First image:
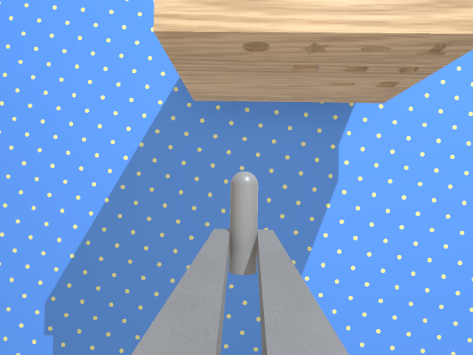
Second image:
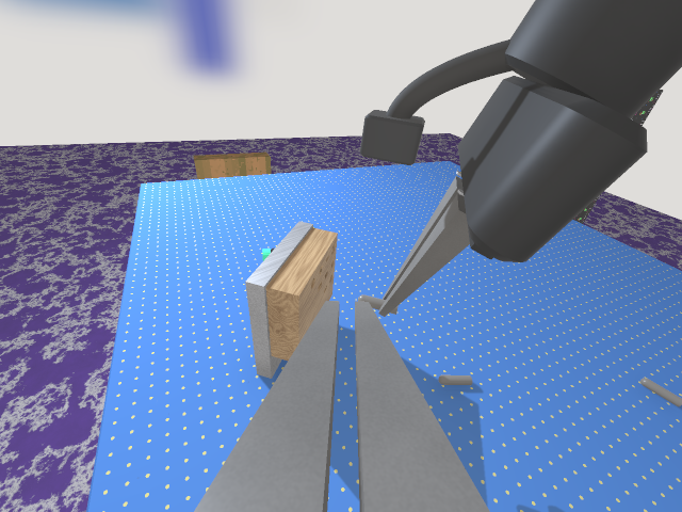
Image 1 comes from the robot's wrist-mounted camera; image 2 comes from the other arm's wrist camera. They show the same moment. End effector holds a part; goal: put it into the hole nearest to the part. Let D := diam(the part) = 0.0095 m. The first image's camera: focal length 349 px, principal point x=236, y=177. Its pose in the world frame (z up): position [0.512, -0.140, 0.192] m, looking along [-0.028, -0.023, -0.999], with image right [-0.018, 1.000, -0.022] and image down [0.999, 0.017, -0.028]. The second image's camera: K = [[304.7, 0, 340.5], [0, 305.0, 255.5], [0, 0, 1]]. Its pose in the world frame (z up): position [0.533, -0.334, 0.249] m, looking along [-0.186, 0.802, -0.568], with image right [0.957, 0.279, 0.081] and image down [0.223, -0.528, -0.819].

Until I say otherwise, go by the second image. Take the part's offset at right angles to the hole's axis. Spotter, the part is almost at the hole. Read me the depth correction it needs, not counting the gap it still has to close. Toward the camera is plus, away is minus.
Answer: -1.3 mm

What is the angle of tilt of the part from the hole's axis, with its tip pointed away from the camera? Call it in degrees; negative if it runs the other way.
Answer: 0
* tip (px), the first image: x=244, y=171
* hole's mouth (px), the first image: x=256, y=48
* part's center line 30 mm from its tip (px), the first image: x=243, y=259
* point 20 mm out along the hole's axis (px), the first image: x=255, y=106
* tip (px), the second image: x=358, y=298
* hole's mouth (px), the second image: x=313, y=283
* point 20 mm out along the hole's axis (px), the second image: x=334, y=288
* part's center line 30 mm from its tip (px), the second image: x=392, y=307
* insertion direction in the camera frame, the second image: [-0.96, -0.22, 0.19]
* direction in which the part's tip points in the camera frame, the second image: [-0.96, -0.22, 0.19]
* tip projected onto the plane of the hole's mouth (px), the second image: x=311, y=286
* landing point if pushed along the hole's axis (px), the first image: x=246, y=49

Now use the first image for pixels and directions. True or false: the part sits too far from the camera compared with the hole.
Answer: True

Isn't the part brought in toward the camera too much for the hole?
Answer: No
